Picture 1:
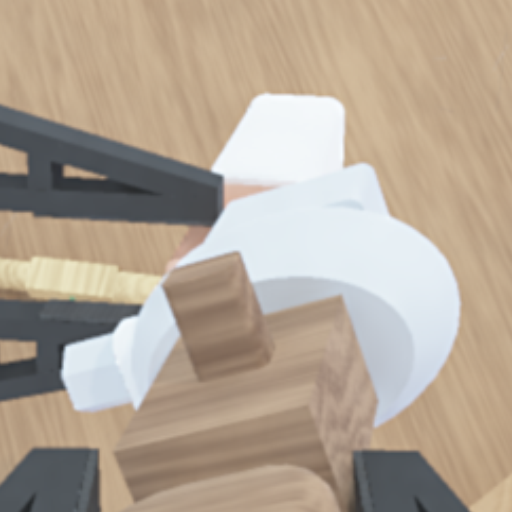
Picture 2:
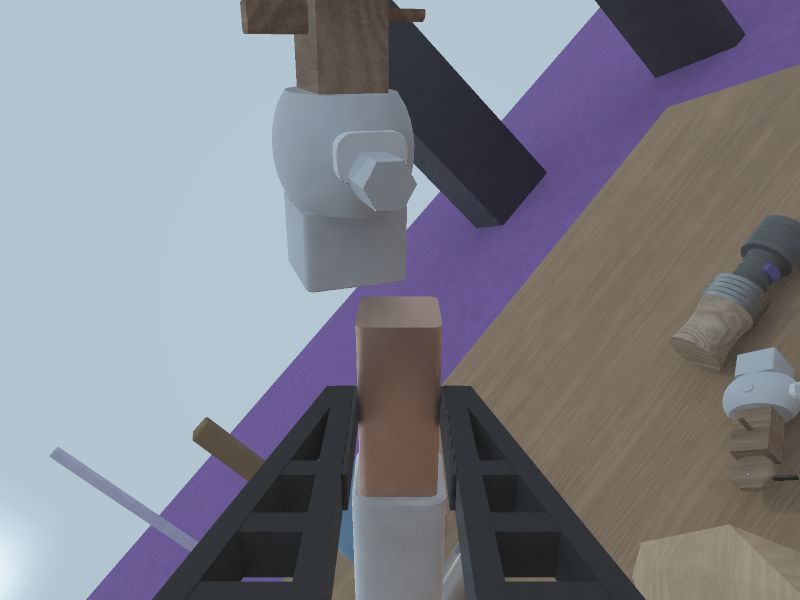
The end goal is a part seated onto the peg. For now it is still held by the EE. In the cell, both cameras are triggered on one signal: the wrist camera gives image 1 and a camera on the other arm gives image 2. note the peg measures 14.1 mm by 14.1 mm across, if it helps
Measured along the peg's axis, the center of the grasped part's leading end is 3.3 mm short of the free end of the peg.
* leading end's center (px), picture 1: (320, 253)
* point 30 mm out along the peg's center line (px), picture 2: (398, 129)
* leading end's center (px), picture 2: (345, 270)
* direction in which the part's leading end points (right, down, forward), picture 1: [0.18, -0.36, 0.92]
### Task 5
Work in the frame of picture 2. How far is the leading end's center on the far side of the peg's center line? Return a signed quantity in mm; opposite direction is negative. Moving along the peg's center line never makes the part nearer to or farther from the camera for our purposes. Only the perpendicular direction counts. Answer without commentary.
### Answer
+12.8
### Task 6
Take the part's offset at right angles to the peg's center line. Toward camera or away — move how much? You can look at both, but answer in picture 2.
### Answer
12.8 mm toward the camera.
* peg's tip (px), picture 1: (221, 315)
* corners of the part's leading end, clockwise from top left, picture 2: (287, 260), (375, 250), (408, 281), (307, 294)
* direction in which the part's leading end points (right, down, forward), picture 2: [-0.01, 0.92, 0.39]
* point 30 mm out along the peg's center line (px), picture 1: (174, 425)
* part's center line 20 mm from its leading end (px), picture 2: (342, 163)
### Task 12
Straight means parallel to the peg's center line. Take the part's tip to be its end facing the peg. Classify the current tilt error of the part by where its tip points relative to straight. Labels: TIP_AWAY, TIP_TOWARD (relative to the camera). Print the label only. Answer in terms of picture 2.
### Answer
TIP_AWAY
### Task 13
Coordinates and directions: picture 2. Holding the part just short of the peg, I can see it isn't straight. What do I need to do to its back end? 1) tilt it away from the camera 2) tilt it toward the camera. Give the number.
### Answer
1
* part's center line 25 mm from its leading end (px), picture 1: (289, 338)
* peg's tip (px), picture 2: (398, 311)
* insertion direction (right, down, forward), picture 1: [0.15, -0.35, 0.93]
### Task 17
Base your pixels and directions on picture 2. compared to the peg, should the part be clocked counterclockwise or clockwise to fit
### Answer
clockwise
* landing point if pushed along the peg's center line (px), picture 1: (323, 244)
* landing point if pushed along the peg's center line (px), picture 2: (345, 286)
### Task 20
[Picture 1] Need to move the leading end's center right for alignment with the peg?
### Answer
no
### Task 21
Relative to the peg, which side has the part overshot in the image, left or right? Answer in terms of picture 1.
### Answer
Right
